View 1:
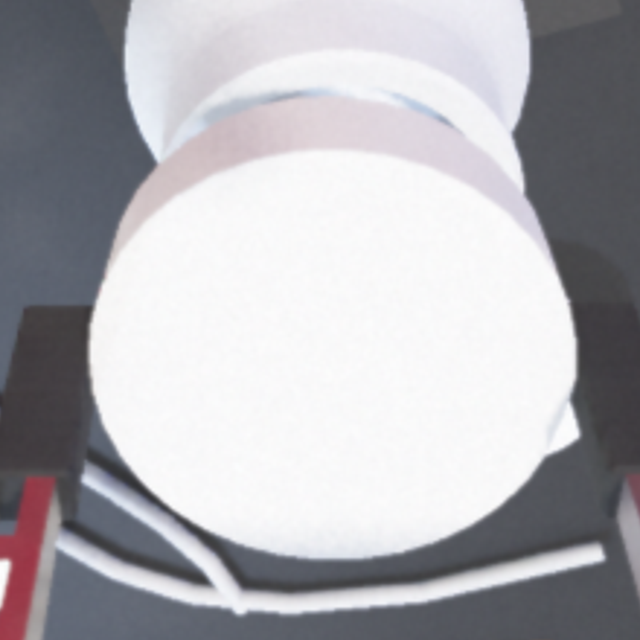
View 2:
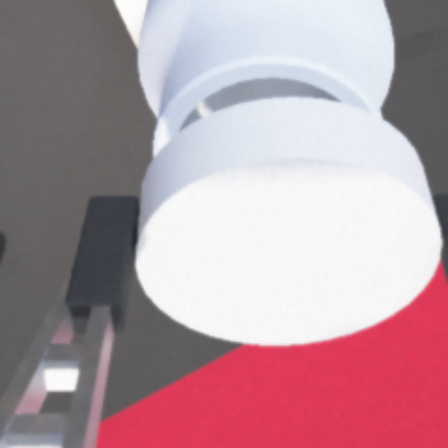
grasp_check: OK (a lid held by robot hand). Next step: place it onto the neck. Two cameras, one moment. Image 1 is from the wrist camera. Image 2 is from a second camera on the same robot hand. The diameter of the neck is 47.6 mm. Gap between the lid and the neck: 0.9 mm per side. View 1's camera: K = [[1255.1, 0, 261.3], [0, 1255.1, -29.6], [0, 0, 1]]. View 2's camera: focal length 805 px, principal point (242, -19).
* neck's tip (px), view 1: (339, 212)
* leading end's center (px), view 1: (328, 296)
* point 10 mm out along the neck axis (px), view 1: (343, 264)
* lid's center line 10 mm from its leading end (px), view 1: (330, 347)
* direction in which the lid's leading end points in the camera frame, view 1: [0.04, -0.33, 0.94]
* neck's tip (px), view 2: (270, 157)
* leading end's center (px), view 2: (282, 198)
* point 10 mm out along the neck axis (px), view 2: (271, 191)
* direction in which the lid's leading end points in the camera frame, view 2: [-0.04, -0.59, 0.81]
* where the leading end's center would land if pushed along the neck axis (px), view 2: (279, 150)
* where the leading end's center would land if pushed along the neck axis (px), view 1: (323, 222)
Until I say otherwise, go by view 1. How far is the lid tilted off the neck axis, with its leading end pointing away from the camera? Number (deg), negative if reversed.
9
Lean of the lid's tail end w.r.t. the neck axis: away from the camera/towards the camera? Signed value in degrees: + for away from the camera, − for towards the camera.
-9
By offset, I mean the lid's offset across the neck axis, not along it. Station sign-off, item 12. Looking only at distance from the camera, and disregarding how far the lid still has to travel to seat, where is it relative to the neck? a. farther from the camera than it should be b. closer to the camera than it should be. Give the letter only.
a
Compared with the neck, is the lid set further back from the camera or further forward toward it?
Further back
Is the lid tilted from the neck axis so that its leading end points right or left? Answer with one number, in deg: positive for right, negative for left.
1
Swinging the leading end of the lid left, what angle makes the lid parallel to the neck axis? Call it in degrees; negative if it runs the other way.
1
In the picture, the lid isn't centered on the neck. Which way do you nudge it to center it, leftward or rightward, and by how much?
Rightward, 2.1 mm
